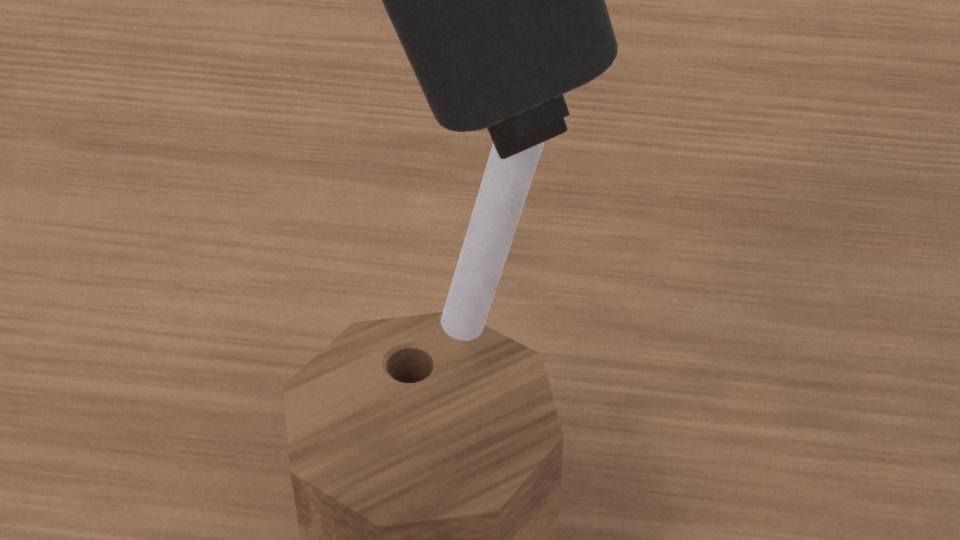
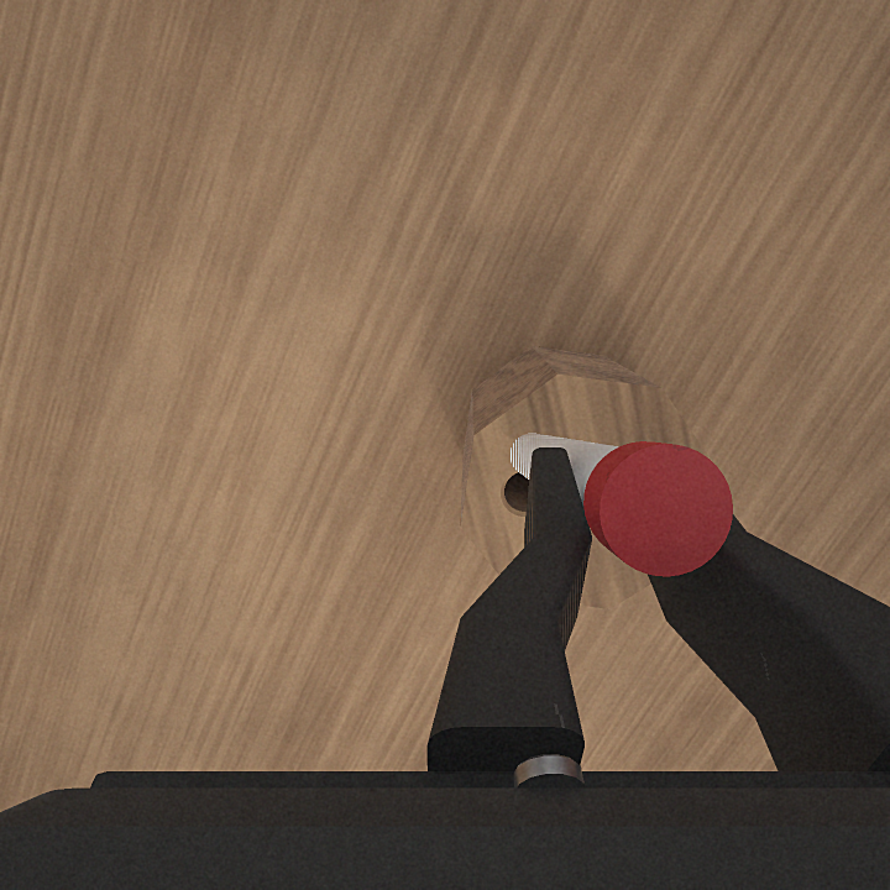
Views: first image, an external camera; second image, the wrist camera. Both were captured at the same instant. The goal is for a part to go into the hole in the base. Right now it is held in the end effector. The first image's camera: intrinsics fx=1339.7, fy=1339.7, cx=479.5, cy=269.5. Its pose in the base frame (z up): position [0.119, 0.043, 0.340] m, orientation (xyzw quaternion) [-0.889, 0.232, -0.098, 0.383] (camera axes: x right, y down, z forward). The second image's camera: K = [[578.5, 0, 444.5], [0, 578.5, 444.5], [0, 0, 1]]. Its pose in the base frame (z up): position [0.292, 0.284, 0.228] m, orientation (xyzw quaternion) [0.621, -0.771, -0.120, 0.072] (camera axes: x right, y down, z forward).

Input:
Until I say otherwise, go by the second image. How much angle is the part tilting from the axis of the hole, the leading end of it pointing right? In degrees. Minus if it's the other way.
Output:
-6
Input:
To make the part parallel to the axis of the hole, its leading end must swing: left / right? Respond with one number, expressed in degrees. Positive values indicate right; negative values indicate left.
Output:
6
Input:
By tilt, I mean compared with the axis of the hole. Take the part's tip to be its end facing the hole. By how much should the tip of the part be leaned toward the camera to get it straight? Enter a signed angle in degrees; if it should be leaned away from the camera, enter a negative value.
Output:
12°
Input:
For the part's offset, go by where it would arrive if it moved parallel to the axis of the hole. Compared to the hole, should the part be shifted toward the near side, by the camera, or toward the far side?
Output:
Toward the far side, 14.6 mm.
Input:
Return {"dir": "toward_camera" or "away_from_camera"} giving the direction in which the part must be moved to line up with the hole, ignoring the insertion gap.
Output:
{"dir": "away_from_camera"}
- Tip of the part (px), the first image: (461,326)
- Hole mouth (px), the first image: (409,362)
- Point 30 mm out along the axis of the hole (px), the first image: (405,286)
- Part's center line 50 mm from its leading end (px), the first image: (503,190)
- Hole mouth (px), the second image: (526,492)
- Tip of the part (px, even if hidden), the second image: (531,454)
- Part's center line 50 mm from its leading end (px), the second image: (568,470)
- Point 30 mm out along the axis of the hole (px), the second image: (537,534)
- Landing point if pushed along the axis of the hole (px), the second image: (527,445)
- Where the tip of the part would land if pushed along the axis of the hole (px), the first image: (461,350)
